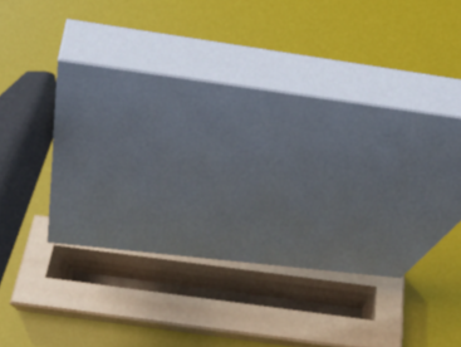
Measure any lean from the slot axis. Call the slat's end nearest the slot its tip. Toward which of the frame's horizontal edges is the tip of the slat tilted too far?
Toward the bottom edge

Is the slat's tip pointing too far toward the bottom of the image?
Yes

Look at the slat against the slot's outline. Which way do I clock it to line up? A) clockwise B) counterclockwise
A

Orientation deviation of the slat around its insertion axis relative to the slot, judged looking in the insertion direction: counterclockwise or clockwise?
counterclockwise

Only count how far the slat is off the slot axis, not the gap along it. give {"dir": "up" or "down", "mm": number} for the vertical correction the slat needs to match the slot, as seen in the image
{"dir": "down", "mm": 2.7}

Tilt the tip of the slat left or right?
Right

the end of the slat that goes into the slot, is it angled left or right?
left

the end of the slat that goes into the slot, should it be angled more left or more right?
right

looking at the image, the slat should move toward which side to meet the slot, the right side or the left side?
the left side

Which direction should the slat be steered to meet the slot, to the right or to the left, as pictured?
It should be steered to the left.

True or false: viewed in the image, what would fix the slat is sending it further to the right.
False
